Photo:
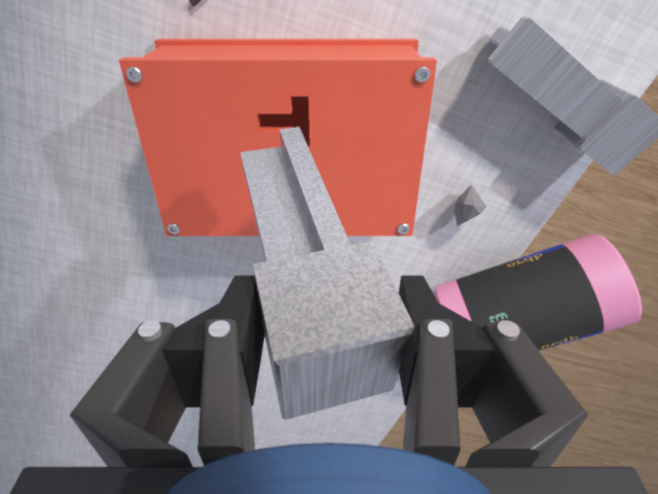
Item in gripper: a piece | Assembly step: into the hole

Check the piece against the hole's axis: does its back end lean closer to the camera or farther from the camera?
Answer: Farther
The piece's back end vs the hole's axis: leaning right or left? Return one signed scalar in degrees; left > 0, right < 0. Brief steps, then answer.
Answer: Tip at [270, 155]
50 mm back along its center line: [300, 246]
If it were straight, that would be at [251, 224]
The difference has a component of 54.6 px right
At about 3.33 px/mm, that's 54.6 / 3.33 = 16.4 mm
Its back end leans asin(16.4 / 50) = 19° that way, so its tip points left
Answer: -19
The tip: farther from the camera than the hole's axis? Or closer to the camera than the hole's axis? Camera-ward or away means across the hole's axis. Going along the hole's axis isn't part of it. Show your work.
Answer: Tip at [270, 155], hole at [283, 122]
Gap along the axis ≈ 32.7 mm
Pushed straight in, it lands at [278, 125]
Its miss has a component of 4.6 px farther from the camera
Scale that way ≈ 2.14 px/mm
Offset = 4.6 / 2.14 = 2.1 mm
Answer: Farther
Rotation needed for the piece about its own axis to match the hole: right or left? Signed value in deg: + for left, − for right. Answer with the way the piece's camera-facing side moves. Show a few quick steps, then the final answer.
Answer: Across its tip, its midline runs from [244, 158] to [296, 151]
Matched to the hole, that would run from [244, 158] to [296, 151]
So it's rolled about 0°
Answer: 0
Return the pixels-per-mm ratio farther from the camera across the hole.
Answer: 2.2
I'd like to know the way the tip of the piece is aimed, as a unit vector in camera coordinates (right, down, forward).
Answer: [-0.28, -0.71, 0.64]
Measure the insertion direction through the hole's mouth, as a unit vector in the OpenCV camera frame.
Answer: [0.00, -0.58, 0.81]
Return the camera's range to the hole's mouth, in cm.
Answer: 19.8 cm
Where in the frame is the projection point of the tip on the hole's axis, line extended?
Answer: [276, 151]
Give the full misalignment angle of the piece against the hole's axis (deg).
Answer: 20
